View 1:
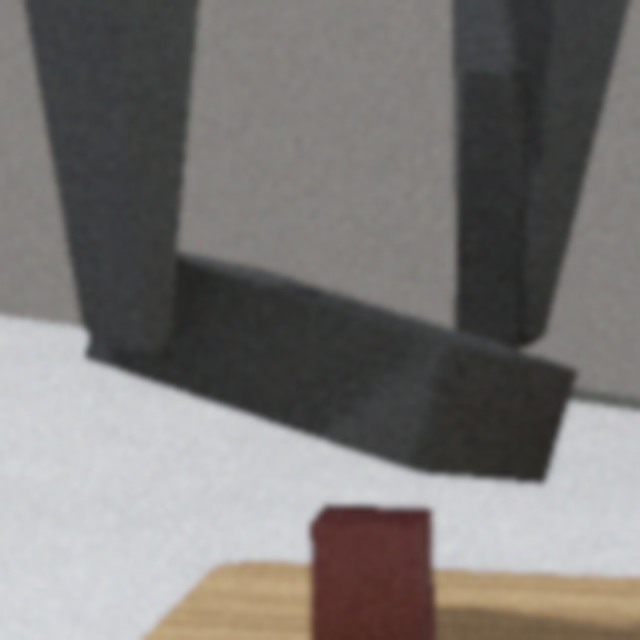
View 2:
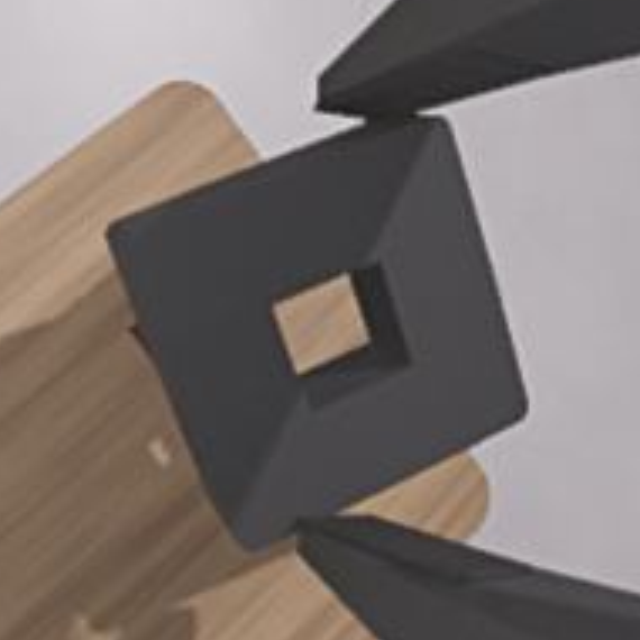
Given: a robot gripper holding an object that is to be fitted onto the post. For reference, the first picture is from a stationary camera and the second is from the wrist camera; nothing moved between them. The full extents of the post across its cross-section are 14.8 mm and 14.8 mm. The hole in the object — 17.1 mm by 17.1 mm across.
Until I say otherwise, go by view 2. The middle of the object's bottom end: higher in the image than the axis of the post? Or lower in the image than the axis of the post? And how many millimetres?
higher, 1 mm
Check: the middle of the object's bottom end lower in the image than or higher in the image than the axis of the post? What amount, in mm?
higher, 1 mm
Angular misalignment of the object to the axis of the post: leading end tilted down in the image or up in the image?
up
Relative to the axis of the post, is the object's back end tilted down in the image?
yes
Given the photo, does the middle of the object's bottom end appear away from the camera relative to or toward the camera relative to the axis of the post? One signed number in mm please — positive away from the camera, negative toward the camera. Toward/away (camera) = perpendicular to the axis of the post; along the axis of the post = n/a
9
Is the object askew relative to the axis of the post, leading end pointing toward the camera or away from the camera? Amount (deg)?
away, 10.2°
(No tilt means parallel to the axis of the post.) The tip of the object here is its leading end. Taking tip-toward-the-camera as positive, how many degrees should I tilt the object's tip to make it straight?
10.2 degrees
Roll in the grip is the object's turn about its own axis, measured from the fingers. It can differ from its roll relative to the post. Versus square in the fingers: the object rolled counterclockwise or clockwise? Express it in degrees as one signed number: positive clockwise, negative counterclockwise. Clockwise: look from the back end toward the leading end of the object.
-25.8
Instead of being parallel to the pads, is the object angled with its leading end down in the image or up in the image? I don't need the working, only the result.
up
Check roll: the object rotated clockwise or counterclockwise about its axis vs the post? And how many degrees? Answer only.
clockwise, 14.5°
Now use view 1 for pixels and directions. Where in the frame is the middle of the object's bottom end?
(316, 422)
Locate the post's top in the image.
(372, 514)
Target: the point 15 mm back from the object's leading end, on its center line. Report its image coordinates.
(347, 317)
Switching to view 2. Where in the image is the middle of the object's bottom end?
(306, 314)
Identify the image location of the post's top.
(227, 330)
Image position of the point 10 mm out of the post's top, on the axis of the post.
(253, 326)
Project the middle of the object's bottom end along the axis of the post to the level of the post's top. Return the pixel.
(274, 319)
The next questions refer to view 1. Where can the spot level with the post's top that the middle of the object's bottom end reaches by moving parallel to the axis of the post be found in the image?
(317, 507)
